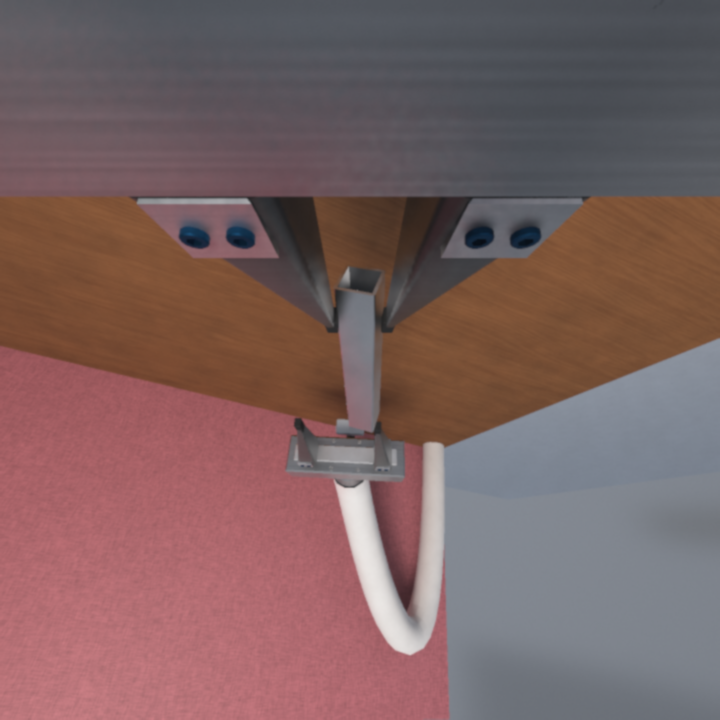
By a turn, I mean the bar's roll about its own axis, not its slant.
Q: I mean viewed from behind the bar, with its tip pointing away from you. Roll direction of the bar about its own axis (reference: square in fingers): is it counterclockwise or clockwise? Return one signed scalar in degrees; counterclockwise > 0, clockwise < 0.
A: -17

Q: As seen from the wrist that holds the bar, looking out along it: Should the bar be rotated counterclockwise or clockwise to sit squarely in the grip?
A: Counterclockwise

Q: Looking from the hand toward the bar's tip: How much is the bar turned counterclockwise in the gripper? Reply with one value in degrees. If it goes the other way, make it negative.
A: -17

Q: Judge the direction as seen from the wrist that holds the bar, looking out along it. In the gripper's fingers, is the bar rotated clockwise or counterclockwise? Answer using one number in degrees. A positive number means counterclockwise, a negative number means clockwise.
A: -17

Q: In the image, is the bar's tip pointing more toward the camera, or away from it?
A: Away
